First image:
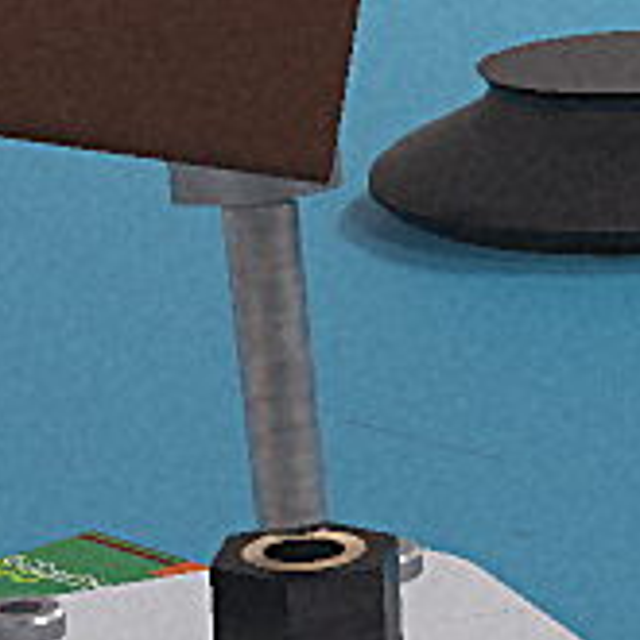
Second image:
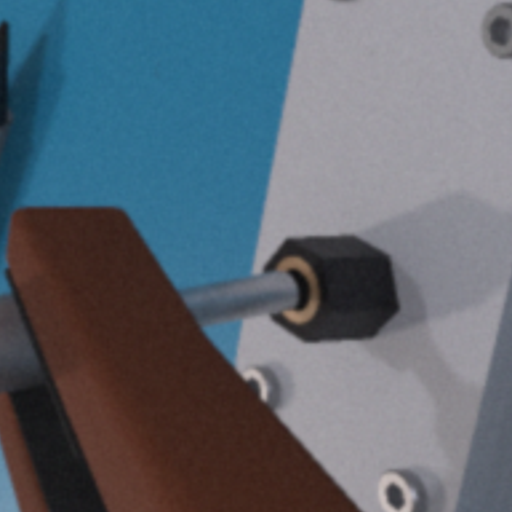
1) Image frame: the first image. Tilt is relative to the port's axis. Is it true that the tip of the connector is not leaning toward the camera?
No

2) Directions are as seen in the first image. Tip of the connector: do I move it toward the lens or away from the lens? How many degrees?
Away from the lens, 6°

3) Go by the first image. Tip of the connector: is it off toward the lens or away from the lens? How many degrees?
Toward the lens, 6°

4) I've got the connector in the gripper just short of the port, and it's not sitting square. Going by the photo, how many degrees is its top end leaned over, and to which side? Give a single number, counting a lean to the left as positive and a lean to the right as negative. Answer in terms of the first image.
3°

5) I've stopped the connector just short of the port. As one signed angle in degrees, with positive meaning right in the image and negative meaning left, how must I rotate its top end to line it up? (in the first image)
3°
